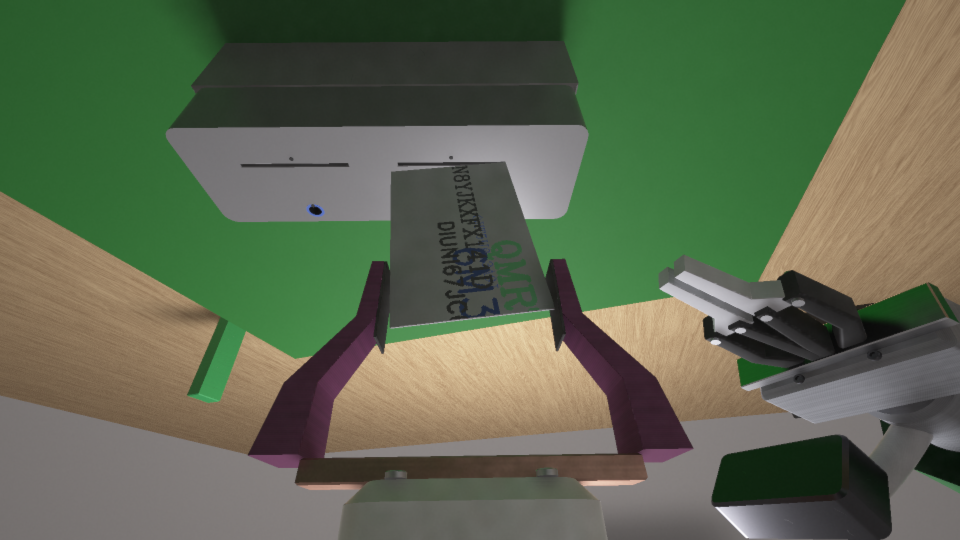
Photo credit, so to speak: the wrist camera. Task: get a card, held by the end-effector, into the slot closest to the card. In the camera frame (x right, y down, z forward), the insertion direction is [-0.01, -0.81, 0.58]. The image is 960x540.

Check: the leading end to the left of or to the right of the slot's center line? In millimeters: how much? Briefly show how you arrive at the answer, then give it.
Leading end at (448, 167), slot at (451, 163)
Gap along the axis ≈ 14.4 mm
Pushed straight in, it lands at (449, 148)
Its miss has a component of 2.4 px to the left
Scale that way ≈ 1.99 px/mm
Offset = 2.4 / 1.99 = 1.2 mm
Answer: Left, 1.2 mm
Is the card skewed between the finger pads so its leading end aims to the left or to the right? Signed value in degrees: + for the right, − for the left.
-7
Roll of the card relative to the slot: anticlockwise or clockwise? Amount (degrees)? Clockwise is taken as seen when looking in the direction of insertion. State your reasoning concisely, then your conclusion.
Across its leading end, its midline runs from (394, 171) to (502, 162)
Matched to the slot, that would run from (394, 171) to (502, 163)
So it's rolled about 0°
Answer: 0°
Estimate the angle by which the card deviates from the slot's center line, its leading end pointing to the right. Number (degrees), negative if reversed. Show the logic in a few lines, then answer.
Leading end at (448, 167)
50 mm back along its center line: (461, 241)
If it were straight, that would be at (446, 249)
The difference has a component of 14.5 px to the right
At about 2.57 px/mm, that's 14.5 / 2.57 = 5.6 mm
Its tail end leans asin(5.6 / 50) = 6° that way, so its leading end points to the left
Answer: -6
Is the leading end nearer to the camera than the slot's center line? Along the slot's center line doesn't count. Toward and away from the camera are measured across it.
Yes
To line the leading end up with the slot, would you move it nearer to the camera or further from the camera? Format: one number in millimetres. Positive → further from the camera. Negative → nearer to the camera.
9.1
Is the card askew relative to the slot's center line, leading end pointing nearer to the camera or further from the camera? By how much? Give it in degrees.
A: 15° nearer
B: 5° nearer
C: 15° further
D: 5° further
D
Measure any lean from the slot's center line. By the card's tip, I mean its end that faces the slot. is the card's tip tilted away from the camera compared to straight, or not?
yes
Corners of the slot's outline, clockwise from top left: (399, 163), (503, 162), (503, 164), (399, 165)
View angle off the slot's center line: 38°
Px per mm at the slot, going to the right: 2.0
